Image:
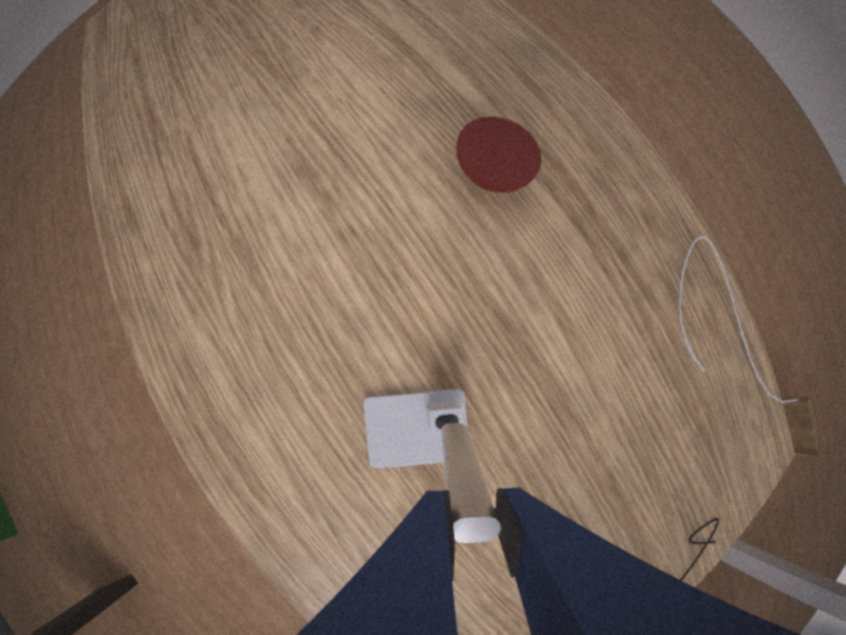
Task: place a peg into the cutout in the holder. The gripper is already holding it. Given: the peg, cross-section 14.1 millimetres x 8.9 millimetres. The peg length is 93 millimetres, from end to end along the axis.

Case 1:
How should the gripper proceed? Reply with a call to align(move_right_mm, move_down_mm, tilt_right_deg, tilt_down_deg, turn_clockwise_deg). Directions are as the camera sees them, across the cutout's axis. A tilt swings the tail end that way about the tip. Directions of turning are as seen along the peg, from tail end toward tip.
align(0.1, 0.0, 4, -7, -5)
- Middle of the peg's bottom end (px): (454, 431)
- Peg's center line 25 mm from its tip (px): (457, 448)
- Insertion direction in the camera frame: [-0.05, 0.13, 0.99]
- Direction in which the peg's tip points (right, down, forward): [0.02, 0.00, 1.00]
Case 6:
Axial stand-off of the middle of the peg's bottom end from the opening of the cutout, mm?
Can't tell exactly when looking along the axis: roughly 28 to 52 mm. A side view would help.
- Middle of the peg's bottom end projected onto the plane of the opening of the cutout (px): (447, 421)
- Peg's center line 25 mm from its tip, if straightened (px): (461, 441)
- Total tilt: 8 degrees
